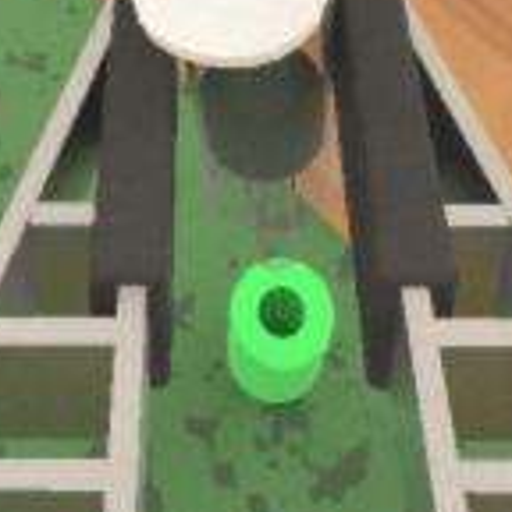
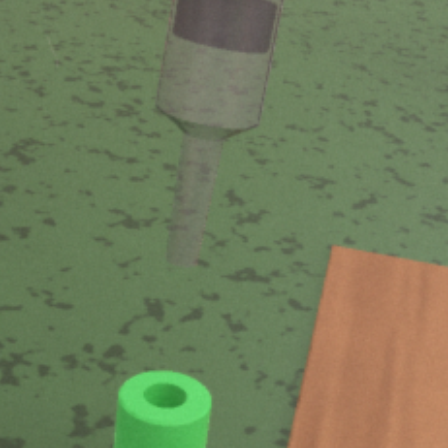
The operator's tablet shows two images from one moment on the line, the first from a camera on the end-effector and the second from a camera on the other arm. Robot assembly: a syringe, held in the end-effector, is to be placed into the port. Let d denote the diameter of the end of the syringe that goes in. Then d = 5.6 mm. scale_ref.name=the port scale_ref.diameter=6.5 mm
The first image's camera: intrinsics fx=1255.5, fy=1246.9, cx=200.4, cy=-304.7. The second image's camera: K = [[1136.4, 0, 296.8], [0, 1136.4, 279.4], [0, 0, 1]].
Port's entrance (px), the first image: (281, 312)
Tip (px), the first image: (277, 254)
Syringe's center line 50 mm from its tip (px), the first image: (255, 22)
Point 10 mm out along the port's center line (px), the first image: (285, 291)
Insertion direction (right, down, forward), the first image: [0.00, 0.64, 0.77]
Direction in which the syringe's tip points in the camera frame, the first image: [0.08, 0.74, 0.67]
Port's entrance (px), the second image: (165, 395)
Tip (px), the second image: (181, 261)
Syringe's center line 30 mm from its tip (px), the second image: (218, 51)
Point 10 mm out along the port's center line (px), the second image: (171, 338)
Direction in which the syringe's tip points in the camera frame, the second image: [-0.20, 0.92, 0.33]
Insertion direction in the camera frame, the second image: [-0.15, 0.87, 0.47]
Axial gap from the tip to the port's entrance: 21.6 mm
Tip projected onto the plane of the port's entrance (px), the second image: (166, 387)
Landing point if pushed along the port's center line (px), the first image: (269, 301)
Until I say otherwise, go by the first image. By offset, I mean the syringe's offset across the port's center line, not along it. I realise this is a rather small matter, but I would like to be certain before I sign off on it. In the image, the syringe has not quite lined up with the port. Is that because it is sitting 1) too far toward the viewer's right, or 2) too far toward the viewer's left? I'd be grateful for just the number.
2
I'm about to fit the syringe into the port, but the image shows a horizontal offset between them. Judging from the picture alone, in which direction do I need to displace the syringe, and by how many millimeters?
Right, 1.6 mm.
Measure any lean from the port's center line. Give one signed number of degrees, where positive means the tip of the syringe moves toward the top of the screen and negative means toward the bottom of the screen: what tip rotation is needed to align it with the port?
8
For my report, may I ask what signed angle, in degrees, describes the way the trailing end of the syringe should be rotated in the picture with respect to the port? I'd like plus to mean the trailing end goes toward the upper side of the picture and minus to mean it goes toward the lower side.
-8°
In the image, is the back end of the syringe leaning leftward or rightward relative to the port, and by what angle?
Leftward, 5°
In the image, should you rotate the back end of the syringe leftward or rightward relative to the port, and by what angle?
Rightward, 5°
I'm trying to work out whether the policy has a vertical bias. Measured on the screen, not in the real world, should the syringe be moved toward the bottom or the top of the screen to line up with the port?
Bottom
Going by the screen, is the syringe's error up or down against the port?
The error is up on the screen.
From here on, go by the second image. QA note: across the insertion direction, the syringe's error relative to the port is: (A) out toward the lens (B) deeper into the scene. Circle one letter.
B
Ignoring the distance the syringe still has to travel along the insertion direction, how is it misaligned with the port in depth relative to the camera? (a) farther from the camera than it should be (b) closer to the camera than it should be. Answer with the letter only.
a
